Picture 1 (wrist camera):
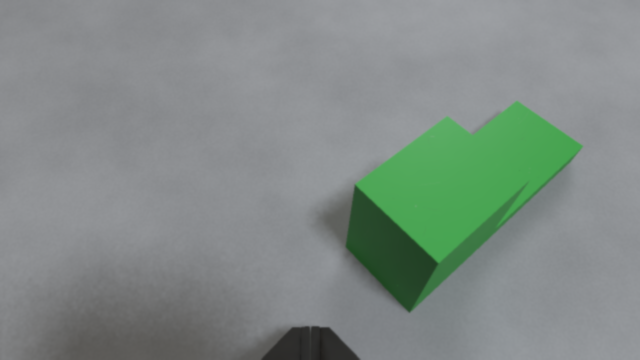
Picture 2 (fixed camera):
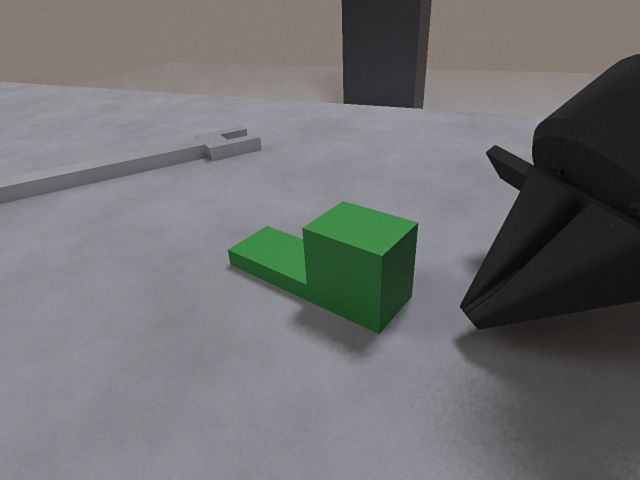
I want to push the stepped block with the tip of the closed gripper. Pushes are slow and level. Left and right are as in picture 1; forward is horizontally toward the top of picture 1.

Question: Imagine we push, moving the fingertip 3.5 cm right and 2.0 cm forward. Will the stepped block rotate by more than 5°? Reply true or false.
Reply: true

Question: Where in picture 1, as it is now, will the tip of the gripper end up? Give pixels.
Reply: [428, 266]

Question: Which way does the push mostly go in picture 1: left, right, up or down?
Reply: right

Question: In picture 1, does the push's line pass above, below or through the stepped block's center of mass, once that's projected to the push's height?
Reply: Below it
